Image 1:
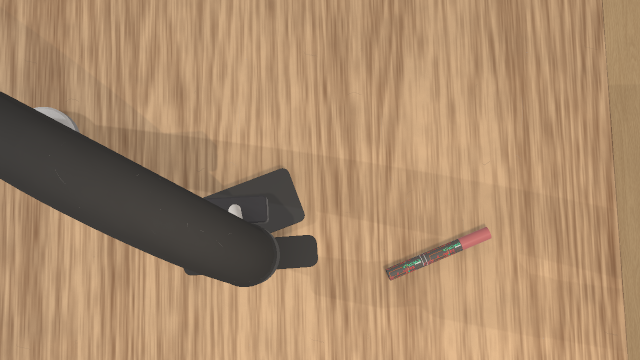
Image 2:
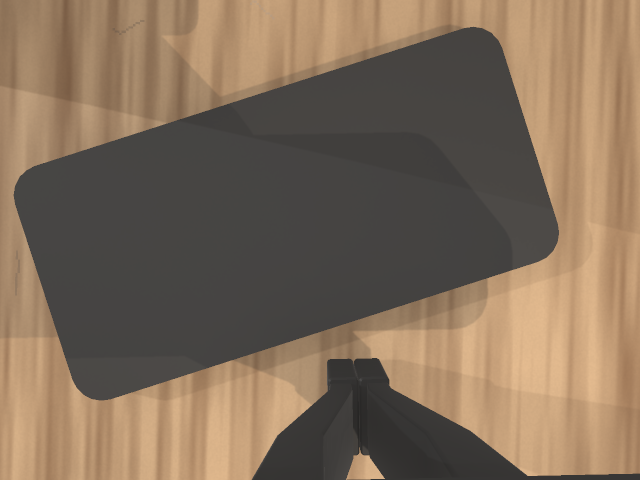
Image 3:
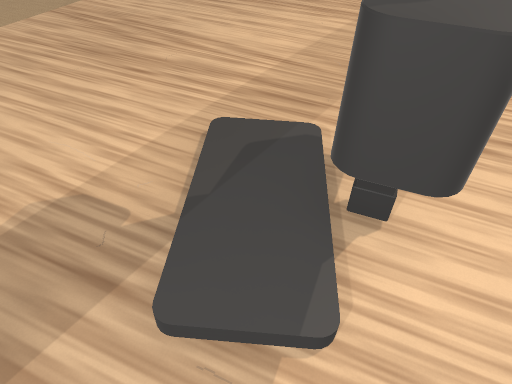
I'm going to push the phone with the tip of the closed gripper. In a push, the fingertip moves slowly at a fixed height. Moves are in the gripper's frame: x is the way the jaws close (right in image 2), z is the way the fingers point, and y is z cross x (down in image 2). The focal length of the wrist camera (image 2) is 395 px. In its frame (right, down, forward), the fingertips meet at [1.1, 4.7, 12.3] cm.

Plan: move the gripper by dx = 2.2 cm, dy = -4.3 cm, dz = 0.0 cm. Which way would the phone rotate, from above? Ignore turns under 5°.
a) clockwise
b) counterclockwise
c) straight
b

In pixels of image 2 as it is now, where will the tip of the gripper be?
[421, 252]
